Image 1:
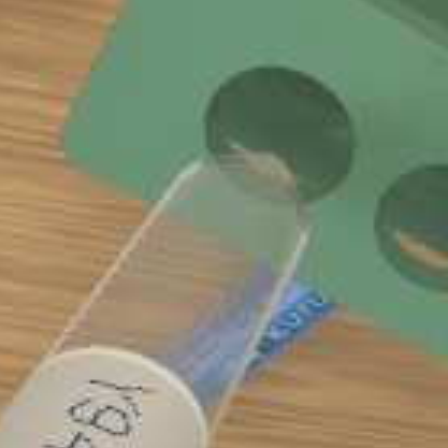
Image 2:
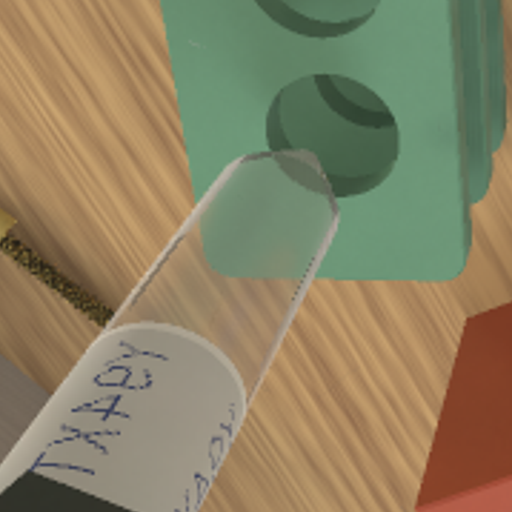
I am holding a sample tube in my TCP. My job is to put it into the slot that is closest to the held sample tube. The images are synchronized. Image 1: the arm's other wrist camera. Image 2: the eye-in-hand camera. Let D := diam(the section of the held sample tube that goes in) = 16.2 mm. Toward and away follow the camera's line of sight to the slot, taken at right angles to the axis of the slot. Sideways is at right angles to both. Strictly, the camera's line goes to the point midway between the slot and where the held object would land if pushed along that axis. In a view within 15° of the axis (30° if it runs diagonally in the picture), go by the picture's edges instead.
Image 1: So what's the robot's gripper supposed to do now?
It's lined up and straight, so slide it straight in.
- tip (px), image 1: [268, 167]
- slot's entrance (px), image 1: [279, 137]
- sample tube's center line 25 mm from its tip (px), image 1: [211, 263]
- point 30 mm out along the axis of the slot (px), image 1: [217, 242]
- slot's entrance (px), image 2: [332, 136]
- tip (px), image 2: [304, 162]
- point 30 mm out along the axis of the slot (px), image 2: [275, 230]
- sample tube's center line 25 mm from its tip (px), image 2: [252, 247]
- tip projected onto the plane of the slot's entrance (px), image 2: [323, 132]
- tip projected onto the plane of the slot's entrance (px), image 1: [289, 133]

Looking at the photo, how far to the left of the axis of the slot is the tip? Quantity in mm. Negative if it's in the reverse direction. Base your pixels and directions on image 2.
+1

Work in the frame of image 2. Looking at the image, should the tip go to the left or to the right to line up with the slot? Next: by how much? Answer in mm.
right, 1 mm
